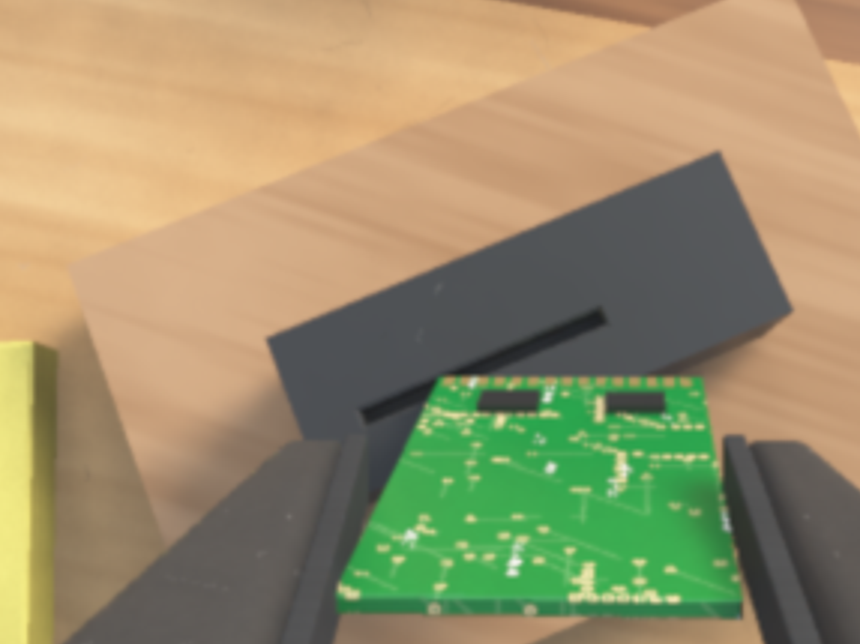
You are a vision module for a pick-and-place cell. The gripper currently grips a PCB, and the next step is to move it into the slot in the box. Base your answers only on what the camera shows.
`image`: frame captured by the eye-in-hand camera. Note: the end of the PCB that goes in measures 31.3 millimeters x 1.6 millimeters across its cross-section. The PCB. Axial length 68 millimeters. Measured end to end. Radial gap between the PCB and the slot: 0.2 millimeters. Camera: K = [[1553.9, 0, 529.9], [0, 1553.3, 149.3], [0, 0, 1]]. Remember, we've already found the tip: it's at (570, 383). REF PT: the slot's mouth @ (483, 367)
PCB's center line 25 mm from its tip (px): (561, 444)
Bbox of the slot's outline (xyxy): [358, 309, 605, 425]
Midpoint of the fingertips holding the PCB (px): (545, 467)
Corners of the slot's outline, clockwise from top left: (358, 410), (599, 309), (605, 324), (364, 425)
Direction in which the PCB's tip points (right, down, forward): [0.06, -0.10, 0.99]
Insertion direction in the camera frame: [0.00, 0.24, 0.97]

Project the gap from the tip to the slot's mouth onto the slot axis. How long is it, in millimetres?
Unclear from nearly end-on: about 0 to 15 mm. A side view would settle it.
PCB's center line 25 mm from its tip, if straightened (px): (576, 361)
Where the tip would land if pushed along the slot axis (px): (570, 385)
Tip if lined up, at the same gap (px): (482, 365)

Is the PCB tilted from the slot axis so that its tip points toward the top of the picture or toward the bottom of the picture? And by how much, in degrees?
Up, 20 deg

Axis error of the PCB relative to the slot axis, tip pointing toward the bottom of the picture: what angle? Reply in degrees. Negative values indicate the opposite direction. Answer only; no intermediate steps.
-20

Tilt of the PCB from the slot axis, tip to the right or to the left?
Right

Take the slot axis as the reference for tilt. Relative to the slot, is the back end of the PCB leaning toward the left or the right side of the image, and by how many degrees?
Toward the left side, 4 degrees

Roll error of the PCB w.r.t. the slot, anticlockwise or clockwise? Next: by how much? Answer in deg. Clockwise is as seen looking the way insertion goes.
Clockwise, 23 deg

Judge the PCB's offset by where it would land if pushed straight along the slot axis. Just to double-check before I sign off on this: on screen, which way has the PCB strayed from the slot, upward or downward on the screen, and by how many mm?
Downward, 2 mm

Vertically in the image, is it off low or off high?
Low
